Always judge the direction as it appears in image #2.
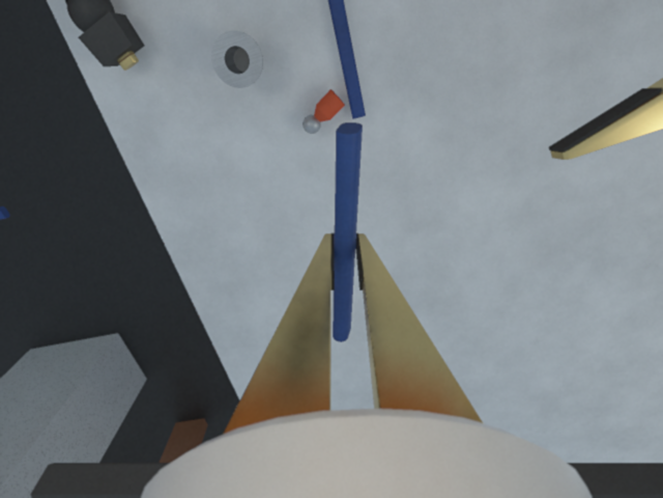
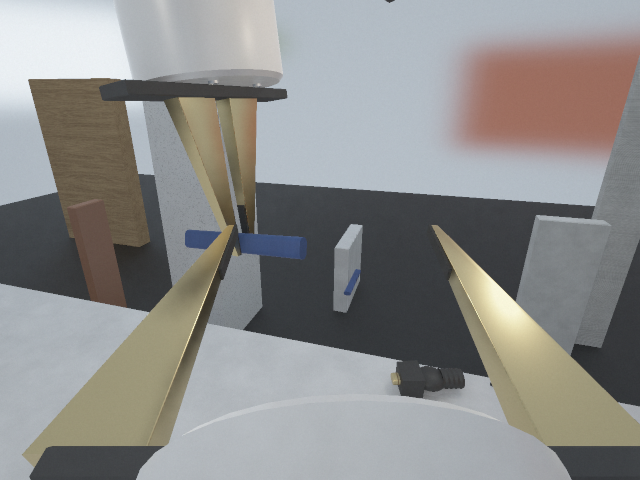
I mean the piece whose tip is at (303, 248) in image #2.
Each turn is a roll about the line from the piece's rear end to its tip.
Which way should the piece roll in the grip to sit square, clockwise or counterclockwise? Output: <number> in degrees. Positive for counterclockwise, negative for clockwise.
15.5
